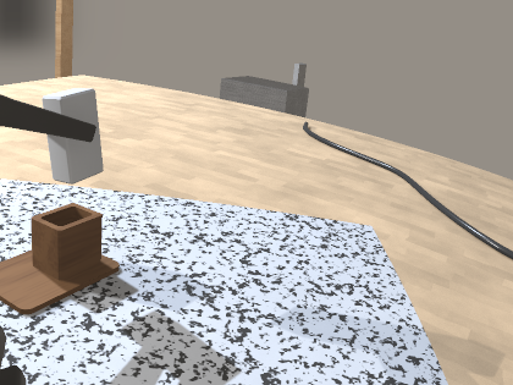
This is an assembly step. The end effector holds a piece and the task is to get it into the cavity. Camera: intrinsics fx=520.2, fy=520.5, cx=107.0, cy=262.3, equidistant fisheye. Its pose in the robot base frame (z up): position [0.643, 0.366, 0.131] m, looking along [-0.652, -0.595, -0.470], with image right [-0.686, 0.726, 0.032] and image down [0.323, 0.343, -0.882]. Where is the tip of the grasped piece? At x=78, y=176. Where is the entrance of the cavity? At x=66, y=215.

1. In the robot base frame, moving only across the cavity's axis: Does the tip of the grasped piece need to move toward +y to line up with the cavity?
No
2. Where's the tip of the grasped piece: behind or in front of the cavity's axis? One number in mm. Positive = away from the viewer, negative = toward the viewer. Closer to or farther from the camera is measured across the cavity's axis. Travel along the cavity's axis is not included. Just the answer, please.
-7.3
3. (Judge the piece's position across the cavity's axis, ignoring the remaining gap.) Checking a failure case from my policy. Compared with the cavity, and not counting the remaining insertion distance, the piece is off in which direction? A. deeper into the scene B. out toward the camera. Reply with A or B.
B
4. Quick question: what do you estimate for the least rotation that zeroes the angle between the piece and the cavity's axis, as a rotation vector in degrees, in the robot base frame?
[-5, -5, 0]
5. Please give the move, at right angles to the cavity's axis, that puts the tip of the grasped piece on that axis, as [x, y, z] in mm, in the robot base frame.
[-1.0, -9.1, 0.0]
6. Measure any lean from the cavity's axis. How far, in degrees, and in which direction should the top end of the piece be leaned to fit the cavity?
7° to the right
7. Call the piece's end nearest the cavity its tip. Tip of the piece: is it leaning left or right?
Right.
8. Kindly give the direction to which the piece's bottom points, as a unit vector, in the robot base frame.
[-0.08, 0.10, -0.99]
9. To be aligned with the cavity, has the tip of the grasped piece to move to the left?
Yes
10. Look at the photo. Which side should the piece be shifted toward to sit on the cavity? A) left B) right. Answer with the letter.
A
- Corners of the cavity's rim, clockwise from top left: x=39, y=217, x=73, y=205, x=94, y=214, x=60, y=227
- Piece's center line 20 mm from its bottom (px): x=73, y=135
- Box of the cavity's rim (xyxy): [39, 205, 94, 227]
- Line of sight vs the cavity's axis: 67 degrees
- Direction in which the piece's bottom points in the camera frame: [0.09, 0.88, 0.46]
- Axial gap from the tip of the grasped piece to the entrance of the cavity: 23.4 mm
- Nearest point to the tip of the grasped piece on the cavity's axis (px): x=66, y=171
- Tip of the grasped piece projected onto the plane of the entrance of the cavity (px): x=78, y=221
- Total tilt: 7 degrees
